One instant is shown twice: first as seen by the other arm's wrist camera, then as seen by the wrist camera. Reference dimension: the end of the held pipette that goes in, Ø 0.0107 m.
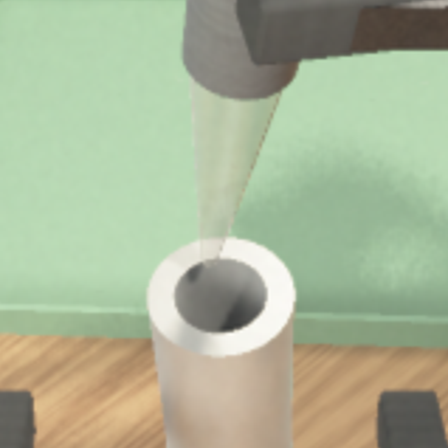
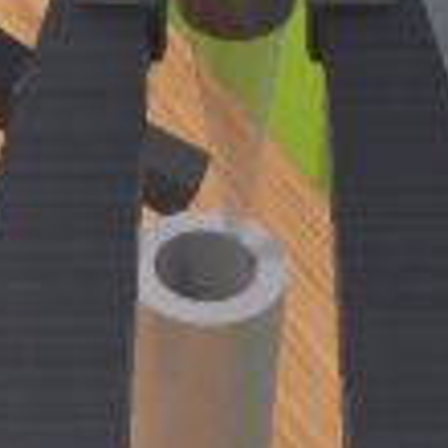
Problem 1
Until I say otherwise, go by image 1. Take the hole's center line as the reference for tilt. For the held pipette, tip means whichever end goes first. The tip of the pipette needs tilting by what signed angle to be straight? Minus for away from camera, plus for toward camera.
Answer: +2.1°
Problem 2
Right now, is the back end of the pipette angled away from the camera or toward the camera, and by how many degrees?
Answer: Toward the camera, 2.1 degrees
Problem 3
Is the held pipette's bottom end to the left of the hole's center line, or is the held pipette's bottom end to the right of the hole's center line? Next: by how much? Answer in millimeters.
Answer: 1.2 mm left
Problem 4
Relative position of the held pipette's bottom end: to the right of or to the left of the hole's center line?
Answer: Left
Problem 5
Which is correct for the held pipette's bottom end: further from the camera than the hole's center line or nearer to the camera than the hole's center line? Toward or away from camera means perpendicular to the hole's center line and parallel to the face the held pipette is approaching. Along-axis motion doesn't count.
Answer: Further
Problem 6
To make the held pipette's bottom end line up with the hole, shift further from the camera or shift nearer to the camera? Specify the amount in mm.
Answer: 3.1 mm nearer
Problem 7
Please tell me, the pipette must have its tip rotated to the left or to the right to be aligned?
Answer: To the right.
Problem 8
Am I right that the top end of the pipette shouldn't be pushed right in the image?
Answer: Yes
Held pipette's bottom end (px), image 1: (208, 260)
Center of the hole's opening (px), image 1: (220, 295)
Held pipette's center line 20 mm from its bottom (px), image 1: (225, 155)
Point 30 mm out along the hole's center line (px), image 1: (211, 129)
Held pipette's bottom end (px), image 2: (236, 240)
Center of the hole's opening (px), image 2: (206, 265)
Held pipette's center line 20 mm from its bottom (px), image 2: (236, 112)
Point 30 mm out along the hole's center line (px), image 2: (220, 48)
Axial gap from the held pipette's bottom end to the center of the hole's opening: 3.3 mm
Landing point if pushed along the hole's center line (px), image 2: (234, 262)
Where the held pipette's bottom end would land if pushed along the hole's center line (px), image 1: (210, 276)
